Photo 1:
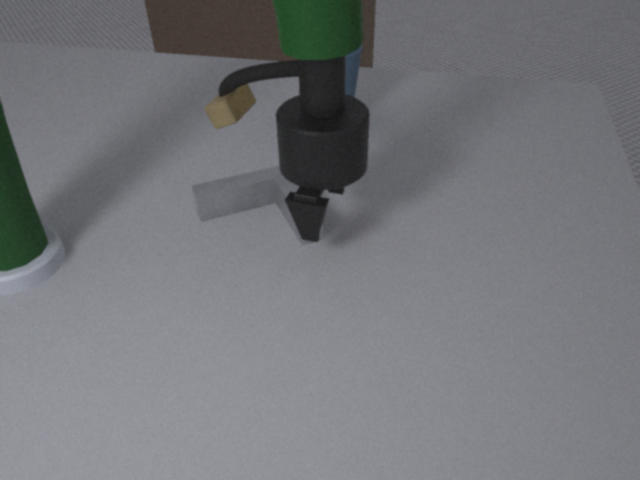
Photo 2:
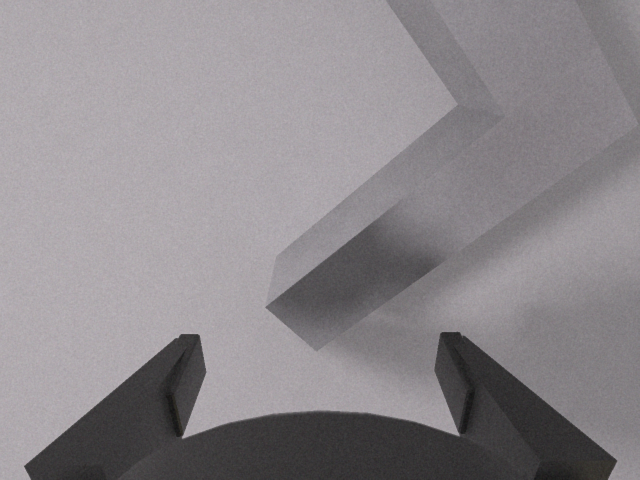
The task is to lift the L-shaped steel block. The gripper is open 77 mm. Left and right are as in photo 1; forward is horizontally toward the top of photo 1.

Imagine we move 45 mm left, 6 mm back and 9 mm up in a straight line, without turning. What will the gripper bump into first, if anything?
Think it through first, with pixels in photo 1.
Path of the gripper's tip: (324, 214) to (278, 211)
Height above the table: 33 mm to 42 mm
Nothing is in the way.
Answer: Nothing
